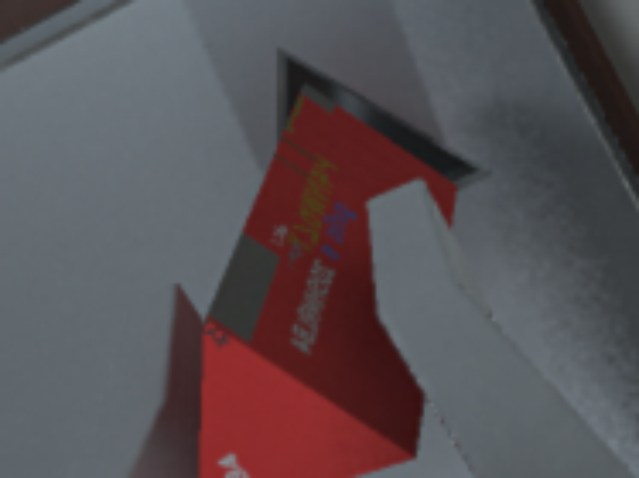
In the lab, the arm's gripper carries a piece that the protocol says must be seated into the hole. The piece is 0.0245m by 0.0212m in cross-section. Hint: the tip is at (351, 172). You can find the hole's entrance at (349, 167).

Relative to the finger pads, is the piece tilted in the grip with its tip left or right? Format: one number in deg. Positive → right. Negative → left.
7
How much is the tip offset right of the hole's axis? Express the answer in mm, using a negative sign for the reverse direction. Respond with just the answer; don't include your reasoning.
0.4
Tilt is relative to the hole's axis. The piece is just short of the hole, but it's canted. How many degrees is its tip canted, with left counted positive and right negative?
-5°
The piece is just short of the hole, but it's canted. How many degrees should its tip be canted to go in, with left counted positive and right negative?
+5°
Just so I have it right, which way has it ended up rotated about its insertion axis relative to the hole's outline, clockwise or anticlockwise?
Clockwise
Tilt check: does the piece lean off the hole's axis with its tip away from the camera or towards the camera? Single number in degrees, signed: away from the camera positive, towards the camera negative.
-5
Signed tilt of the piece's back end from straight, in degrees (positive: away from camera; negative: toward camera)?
+5°
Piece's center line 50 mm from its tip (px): (282, 399)
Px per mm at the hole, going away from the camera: 6.9
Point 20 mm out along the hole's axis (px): (340, 232)
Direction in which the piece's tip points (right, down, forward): [0.16, -0.35, 0.92]
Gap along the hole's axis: 1.8 mm
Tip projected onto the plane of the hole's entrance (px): (352, 167)
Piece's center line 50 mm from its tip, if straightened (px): (328, 370)
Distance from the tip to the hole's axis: 0.4 mm
